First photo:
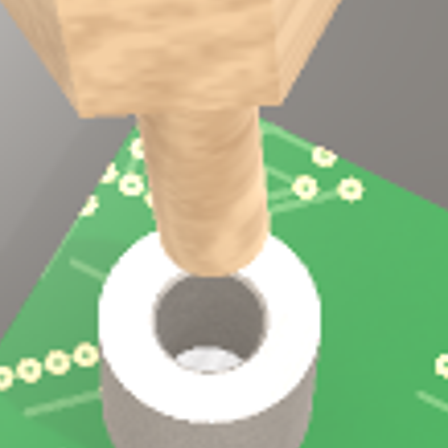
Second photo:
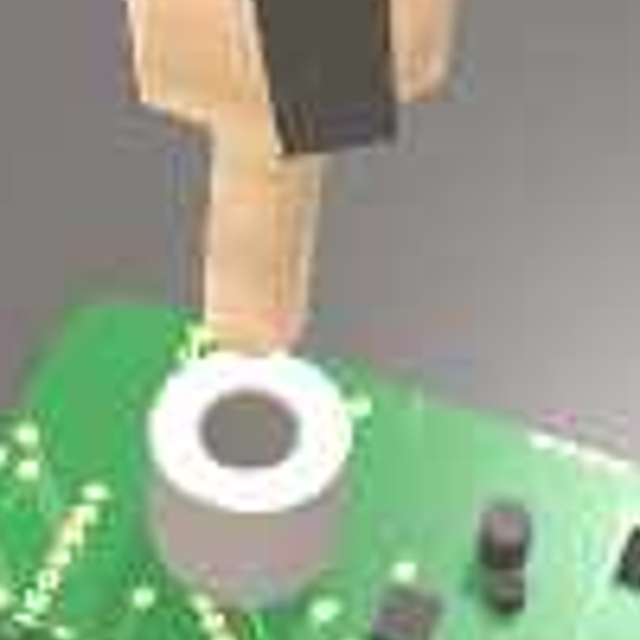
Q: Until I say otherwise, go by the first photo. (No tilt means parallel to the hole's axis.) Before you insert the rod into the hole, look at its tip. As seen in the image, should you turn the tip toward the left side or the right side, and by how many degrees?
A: The left side, 4 degrees
